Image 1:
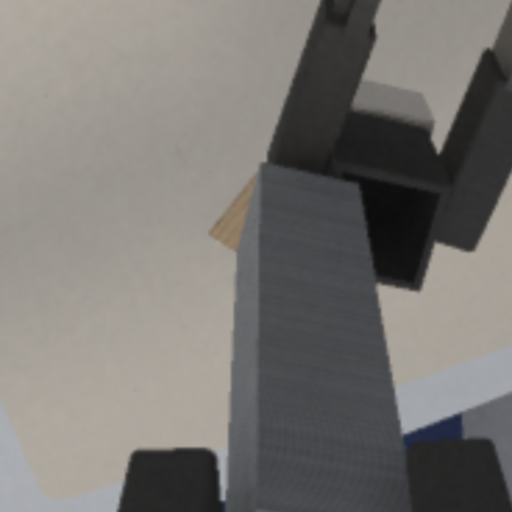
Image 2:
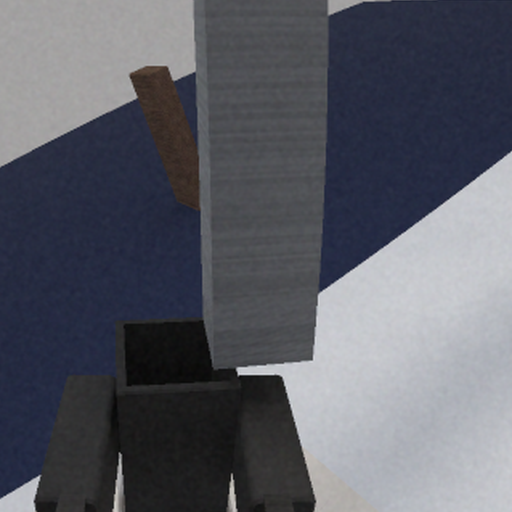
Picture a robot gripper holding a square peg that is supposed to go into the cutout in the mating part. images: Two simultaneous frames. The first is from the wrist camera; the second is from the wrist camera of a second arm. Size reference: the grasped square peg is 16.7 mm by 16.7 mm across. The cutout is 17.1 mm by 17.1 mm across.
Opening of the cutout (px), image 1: (379, 229)
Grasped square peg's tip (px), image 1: (296, 216)
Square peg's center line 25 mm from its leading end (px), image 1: (301, 296)
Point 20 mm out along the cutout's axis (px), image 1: (389, 278)
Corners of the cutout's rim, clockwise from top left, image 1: (342, 171), (440, 193), (414, 283), (319, 263)
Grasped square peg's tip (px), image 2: (255, 338)
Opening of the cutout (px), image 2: (174, 350)
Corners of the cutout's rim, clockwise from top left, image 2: (123, 324), (215, 320), (230, 380), (126, 386)
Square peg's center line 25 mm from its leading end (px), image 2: (257, 203)
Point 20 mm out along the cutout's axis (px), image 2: (175, 250)
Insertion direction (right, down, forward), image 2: [-0.01, 0.86, 0.51]
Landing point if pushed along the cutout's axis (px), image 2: (254, 344)
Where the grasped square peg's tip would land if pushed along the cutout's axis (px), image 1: (296, 213)

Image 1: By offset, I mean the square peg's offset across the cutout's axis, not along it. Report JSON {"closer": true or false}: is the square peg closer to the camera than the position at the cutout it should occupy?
{"closer": true}

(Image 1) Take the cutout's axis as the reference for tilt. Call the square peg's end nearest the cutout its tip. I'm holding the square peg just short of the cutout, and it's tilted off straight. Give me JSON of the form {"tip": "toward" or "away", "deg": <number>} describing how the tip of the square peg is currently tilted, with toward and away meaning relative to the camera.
{"tip": "toward", "deg": 7}

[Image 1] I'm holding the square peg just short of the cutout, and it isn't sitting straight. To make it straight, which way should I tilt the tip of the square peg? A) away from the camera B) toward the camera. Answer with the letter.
A
